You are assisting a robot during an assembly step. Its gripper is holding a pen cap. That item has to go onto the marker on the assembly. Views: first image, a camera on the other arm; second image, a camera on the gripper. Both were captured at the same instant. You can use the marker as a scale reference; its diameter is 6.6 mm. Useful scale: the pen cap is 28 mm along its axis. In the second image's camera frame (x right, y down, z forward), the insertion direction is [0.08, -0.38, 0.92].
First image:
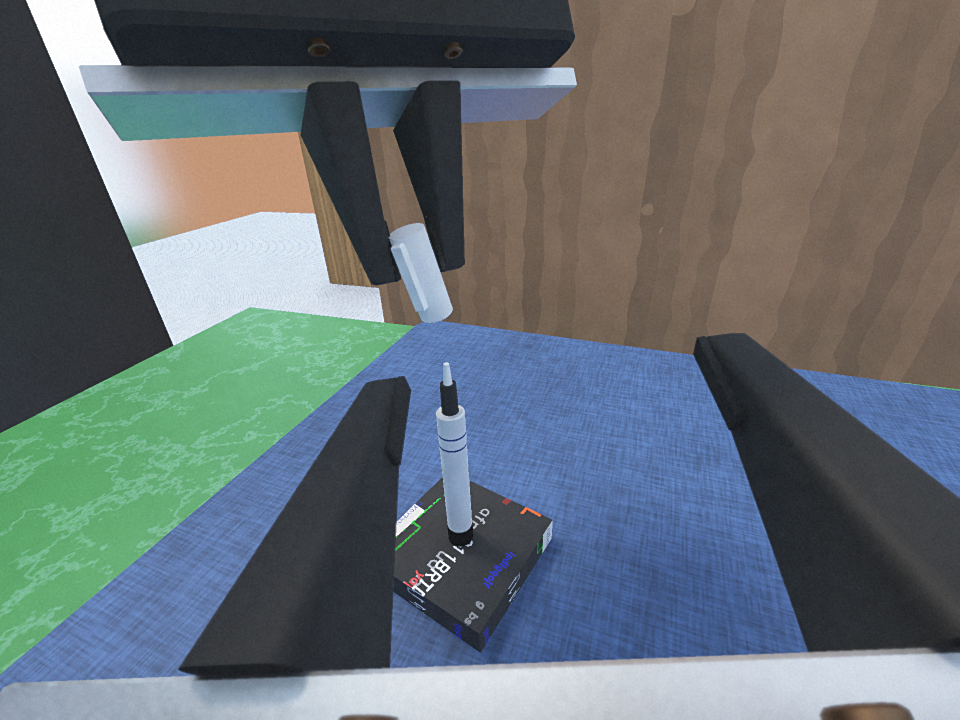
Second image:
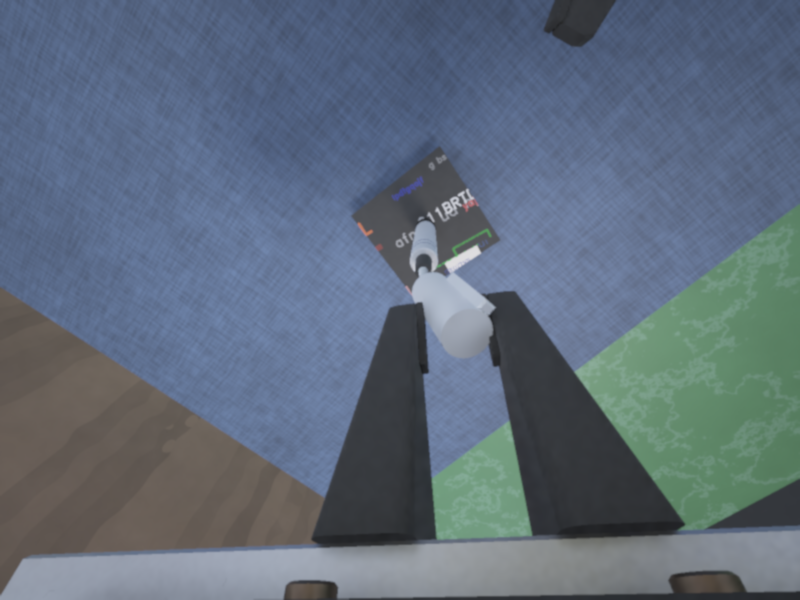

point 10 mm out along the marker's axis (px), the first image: (444, 338)
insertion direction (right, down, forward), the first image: [0.04, 0.87, 0.49]
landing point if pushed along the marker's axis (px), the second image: (430, 268)
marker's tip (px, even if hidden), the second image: (422, 278)
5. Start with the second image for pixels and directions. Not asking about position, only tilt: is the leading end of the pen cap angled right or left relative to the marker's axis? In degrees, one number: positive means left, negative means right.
14
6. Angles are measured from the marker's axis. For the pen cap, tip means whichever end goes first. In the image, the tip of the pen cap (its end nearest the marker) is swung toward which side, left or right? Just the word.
left
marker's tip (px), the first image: (446, 363)
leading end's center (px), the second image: (431, 290)
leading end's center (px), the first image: (436, 313)
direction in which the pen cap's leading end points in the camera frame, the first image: [0.25, 0.77, 0.58]
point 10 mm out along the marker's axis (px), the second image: (422, 289)
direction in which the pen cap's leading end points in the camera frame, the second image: [-0.17, -0.33, 0.93]
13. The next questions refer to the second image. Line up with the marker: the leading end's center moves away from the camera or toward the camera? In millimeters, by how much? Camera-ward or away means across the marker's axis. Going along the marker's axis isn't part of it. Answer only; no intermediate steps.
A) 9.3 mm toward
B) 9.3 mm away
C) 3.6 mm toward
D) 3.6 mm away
D
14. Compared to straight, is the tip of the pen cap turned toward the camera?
No
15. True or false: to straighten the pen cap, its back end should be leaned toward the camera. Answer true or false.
false
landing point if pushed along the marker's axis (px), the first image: (442, 370)
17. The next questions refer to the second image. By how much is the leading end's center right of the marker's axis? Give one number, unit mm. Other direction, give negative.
2.5
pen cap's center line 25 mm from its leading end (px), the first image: (410, 241)
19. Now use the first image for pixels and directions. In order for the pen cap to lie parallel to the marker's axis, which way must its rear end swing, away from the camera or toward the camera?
away
